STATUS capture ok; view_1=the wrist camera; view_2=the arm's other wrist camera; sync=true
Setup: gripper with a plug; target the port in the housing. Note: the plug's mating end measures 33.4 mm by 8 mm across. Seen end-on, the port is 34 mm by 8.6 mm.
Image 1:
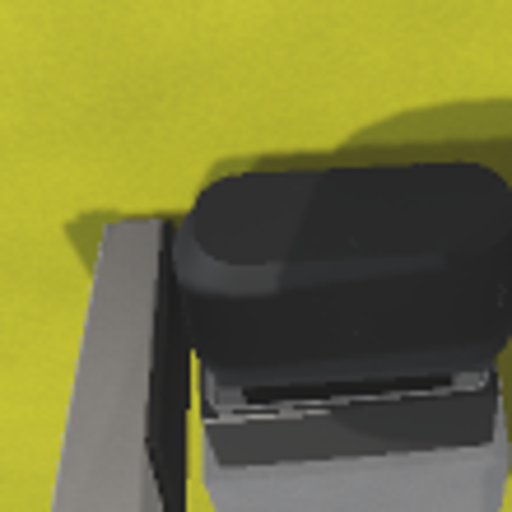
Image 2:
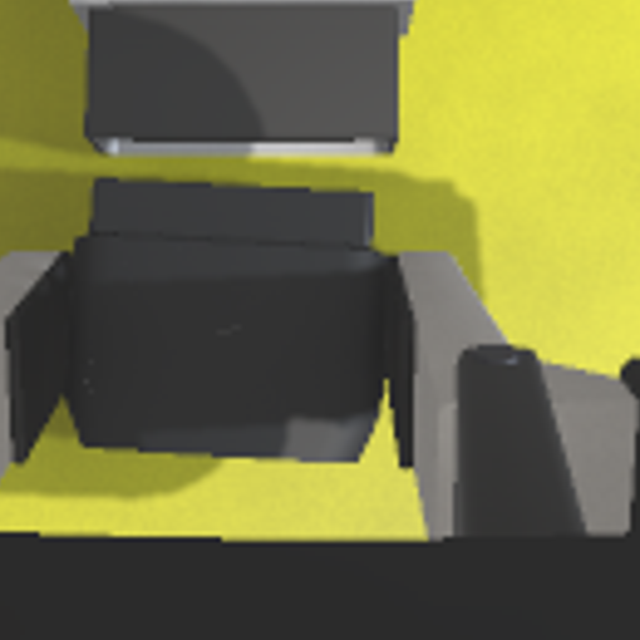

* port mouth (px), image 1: [346, 367]
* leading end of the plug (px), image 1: [352, 352]
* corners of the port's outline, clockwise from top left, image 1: [209, 347], [477, 324], [486, 385], [211, 409]
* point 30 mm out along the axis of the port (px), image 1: [332, 244]
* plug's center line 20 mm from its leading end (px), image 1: [353, 270]
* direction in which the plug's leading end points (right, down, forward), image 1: [-0.08, 0.58, 0.81]
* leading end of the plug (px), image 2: [234, 189]
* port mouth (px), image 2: [242, 147]
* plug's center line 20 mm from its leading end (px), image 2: [224, 356]
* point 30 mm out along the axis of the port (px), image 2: [240, 397]
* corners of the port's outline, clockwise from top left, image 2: [98, 140], [385, 140], [382, 154], [108, 154]
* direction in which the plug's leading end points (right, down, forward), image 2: [0.05, -0.98, 0.19]
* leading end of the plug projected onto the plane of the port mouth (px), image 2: [234, 146]
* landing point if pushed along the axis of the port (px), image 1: [354, 370]
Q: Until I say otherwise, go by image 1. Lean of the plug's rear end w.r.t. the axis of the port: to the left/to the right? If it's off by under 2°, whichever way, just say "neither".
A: right
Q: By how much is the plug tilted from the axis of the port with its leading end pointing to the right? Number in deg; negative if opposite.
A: -3
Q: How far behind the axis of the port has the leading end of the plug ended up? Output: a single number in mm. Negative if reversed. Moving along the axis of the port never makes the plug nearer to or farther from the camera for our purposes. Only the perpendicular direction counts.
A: -0.6
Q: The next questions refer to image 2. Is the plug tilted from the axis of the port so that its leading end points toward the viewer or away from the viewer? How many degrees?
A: 0°
